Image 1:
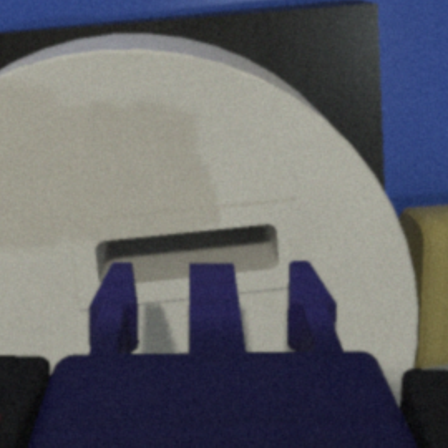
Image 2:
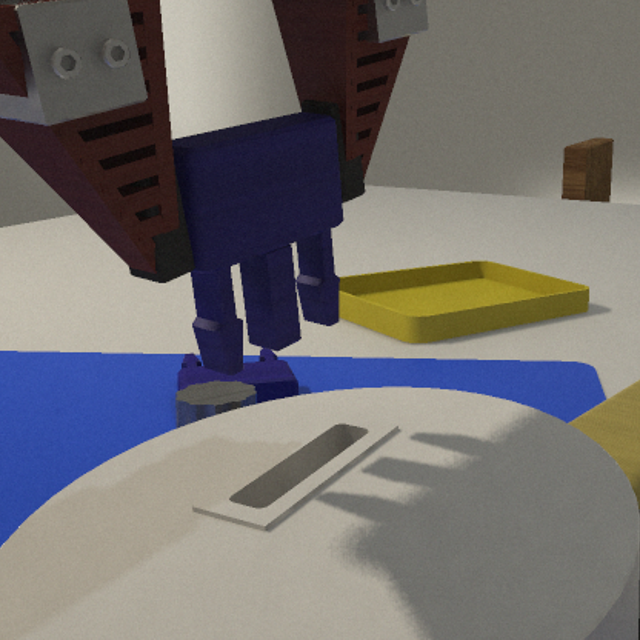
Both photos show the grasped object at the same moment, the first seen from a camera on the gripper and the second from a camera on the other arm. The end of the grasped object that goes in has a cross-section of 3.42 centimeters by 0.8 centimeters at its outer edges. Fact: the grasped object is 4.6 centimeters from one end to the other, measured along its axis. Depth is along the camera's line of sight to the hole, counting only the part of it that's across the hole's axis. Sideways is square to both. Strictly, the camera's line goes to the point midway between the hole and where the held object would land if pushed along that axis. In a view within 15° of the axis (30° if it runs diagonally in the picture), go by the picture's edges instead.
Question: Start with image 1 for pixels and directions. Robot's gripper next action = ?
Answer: Roll the grasped object 5° counterclockwise, as seen from its back end. Shift the grasped object 3 mm left and 7 mm away from the camera. Then push it straight in.
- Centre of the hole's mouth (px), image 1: [188, 255]
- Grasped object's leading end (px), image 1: [211, 285]
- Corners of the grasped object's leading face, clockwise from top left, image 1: [110, 262], [311, 260], [309, 308], [110, 310]
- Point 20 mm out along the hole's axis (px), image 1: [191, 314]
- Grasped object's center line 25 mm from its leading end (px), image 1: [218, 407]
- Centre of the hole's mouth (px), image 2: [304, 462]
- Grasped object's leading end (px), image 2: [275, 343]
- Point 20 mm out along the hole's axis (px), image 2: [295, 376]
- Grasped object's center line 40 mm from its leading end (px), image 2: [254, 158]
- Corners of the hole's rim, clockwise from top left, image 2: [225, 500], [338, 422], [372, 429], [262, 510]
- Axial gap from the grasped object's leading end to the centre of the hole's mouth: 25 mm
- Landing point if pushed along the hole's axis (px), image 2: [286, 448]
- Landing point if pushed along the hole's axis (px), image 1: [202, 217]
